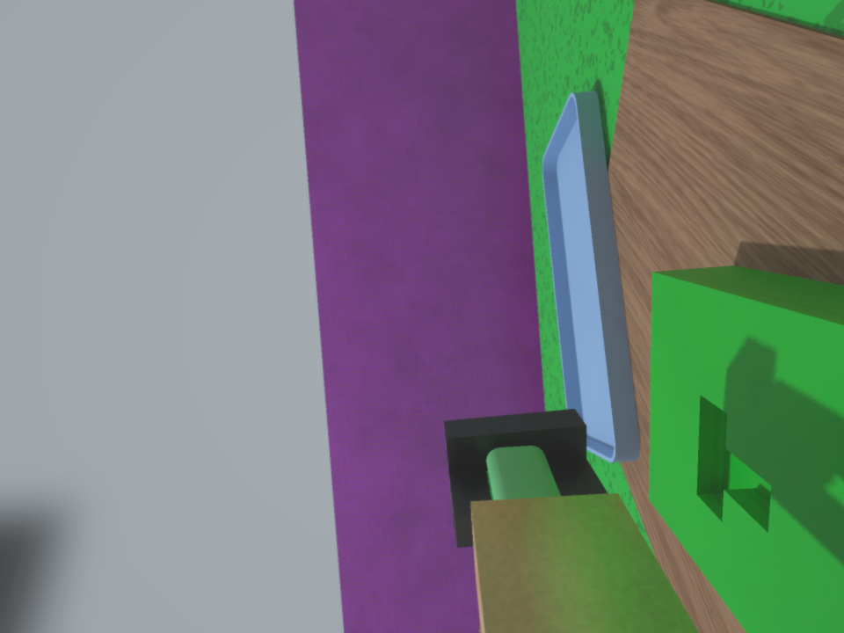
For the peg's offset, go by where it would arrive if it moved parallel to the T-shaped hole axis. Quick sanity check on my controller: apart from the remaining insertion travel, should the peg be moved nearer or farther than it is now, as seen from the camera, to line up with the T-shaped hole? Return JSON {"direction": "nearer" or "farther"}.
{"direction": "farther"}
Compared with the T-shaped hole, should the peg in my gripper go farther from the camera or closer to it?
It should go farther from the camera.
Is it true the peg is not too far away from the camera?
Yes
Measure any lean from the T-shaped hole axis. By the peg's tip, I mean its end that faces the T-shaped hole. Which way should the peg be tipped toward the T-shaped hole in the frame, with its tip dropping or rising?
dropping
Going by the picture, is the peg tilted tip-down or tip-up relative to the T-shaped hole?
tip-up
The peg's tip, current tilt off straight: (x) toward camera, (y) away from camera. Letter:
y
